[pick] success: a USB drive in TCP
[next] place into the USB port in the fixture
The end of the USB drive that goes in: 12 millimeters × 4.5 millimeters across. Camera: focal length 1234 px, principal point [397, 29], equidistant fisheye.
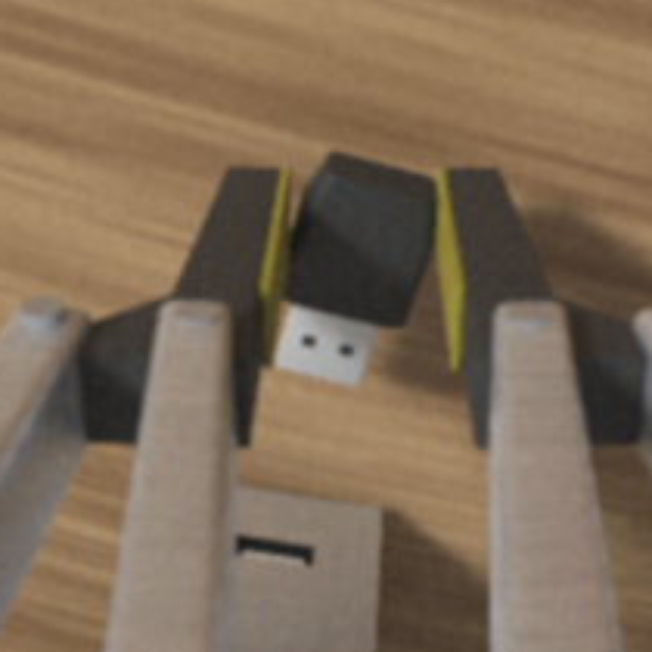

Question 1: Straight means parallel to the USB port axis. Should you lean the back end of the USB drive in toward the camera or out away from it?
away

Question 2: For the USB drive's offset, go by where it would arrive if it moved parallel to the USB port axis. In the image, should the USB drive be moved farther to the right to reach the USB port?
No

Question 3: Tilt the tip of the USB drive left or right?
Right

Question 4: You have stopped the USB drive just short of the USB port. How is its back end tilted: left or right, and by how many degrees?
Right, 7°

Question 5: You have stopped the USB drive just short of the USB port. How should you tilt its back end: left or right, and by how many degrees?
Left, 7°
